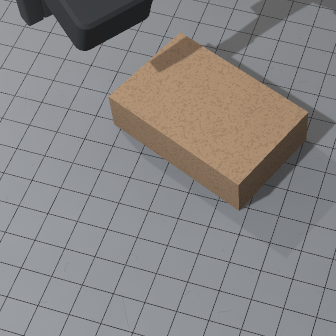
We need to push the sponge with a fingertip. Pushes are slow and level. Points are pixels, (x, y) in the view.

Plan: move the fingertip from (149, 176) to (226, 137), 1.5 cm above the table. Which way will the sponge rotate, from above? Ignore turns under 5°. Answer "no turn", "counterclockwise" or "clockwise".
counterclockwise
